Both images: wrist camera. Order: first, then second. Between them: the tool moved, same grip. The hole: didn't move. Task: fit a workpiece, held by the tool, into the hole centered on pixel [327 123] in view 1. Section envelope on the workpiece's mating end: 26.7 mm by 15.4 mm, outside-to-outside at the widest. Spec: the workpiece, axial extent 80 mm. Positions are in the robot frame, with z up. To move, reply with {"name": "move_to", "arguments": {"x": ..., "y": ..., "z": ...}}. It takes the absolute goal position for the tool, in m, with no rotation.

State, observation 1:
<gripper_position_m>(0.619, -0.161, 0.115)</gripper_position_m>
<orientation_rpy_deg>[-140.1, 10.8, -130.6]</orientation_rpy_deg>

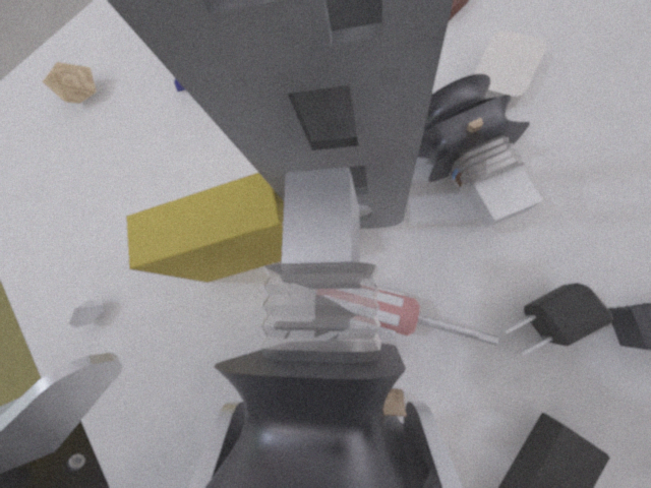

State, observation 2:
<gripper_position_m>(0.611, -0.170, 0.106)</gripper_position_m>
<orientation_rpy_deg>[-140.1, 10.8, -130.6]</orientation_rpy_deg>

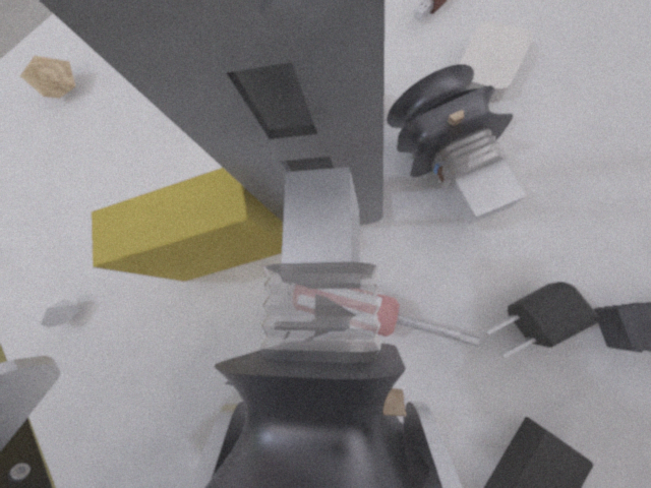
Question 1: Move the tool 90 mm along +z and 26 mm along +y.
{"name": "move_to", "arguments": {"x": 0.611, "y": -0.144, "z": 0.196}}
